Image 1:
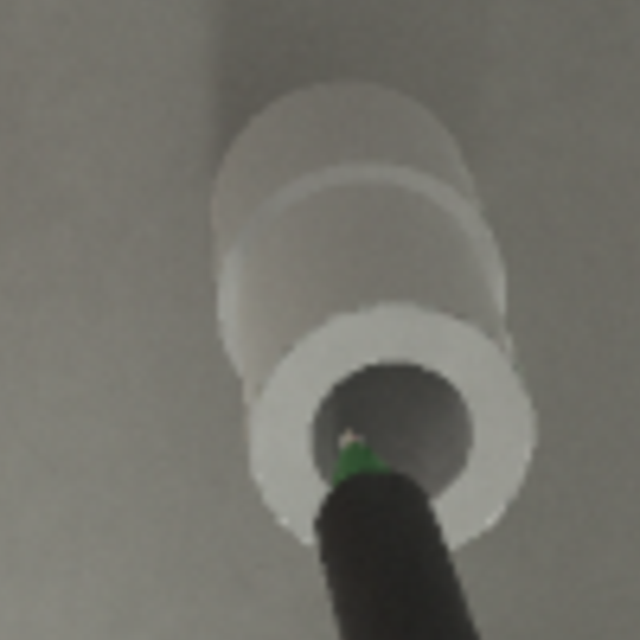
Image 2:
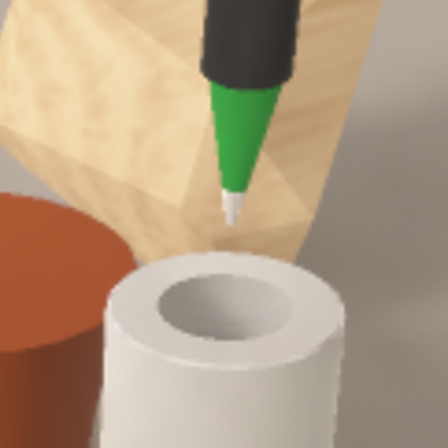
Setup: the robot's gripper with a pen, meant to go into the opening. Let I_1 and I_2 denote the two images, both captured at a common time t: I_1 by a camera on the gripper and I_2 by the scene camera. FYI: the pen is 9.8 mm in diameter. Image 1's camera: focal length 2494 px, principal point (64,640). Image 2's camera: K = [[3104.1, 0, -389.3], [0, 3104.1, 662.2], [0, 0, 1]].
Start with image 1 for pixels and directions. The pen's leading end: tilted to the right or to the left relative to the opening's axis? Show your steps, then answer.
Leading end at (349,437)
30 mm back along its center line: (392,584)
If it were straight, that would be at (375,584)
The difference has a component of 16.5 px to the right
At about 13.11 px/mm, that's 16.5 / 13.11 = 1.3 mm
Its rear end leans asin(1.3 / 30) = 2° that way, so its leading end points to the left
Answer: Left
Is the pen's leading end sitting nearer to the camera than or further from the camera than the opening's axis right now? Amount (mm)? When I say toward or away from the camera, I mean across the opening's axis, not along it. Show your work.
Image 1: leading end at (349,437), opening at (391,438)
Image 2: leading end at (231,223), opening at (225,306)
Let g be the gap along the axis, d the offset away from image 1's camera, and s the offset to the right in image 1
s ≈ -3.6 mm
In image 1 it looks -0.9 mm out along the axis: 0.39 g + 0.92 d + 0.02 s = -0.9
In image 2 it looks 9.1 mm out along the axis: 0.87 g - 0.36 d - 0.33 s = 9.1
Solving: g = 7.4 mm, d = -4.0 mm
Answer: Nearer, 4.0 mm
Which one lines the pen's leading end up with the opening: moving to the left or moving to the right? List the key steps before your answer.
Leading end at (349,437), opening at (391,438)
Gap along the axis ≈ 7.4 mm
Pushed straight in, it lands at (343,406)
Its miss has a component of 40.5 px to the left
Scale that way ≈ 11.15 px/mm
Offset = 40.5 / 11.15 = 3.6 mm
Answer: Right
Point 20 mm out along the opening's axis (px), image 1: (411,528)
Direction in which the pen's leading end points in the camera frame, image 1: [-0.01, -0.45, 0.89]
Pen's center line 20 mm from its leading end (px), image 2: (247,58)
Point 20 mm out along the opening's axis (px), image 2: (237,141)
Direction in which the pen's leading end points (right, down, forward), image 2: [0.03, 0.79, 0.62]
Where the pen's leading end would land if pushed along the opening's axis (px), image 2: (226,282)
